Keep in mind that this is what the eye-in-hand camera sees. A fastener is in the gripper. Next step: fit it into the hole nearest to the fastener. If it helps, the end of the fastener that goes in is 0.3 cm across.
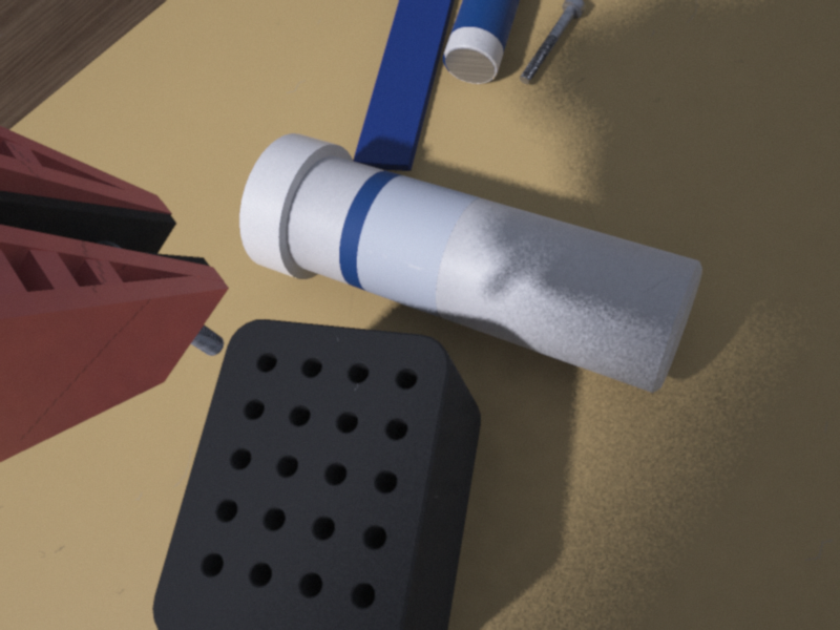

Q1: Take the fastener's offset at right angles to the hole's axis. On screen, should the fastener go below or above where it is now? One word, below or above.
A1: above
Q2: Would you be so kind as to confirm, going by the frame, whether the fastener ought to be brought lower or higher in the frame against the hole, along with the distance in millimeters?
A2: Higher, 1 mm
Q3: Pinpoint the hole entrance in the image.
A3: (299, 415)
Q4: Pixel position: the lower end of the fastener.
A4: (213, 345)
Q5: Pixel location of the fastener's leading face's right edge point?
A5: (224, 344)
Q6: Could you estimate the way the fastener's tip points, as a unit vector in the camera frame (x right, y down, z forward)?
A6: [0.19, 0.33, 0.92]
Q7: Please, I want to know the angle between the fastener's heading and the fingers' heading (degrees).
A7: 27
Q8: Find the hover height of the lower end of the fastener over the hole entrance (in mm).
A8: 37
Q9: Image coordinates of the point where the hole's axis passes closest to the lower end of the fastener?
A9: (197, 341)
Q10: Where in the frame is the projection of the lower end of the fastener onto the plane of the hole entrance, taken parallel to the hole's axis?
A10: (313, 418)
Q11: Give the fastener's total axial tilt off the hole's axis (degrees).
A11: 4
